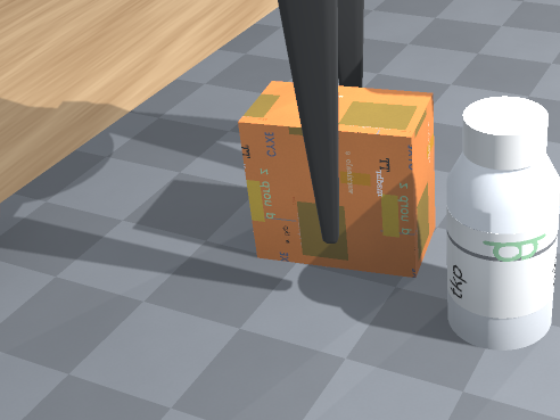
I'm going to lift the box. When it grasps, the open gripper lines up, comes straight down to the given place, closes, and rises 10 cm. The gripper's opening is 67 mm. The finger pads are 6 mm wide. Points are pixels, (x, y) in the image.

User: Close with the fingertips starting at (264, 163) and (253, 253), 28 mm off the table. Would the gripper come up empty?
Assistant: Yes
